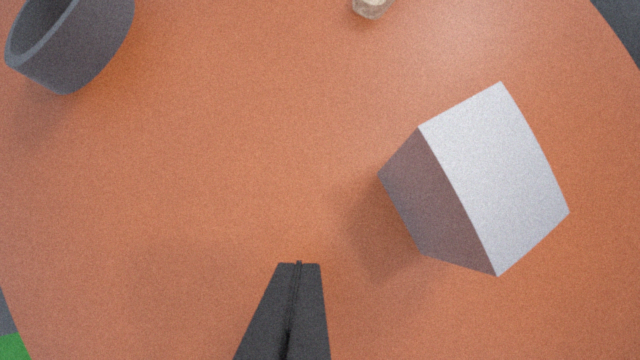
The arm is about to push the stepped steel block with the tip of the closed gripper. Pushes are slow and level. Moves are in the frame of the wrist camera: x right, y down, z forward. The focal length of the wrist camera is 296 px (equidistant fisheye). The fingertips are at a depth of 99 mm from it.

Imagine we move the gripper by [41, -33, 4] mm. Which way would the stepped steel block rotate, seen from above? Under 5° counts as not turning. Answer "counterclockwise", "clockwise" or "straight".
clockwise
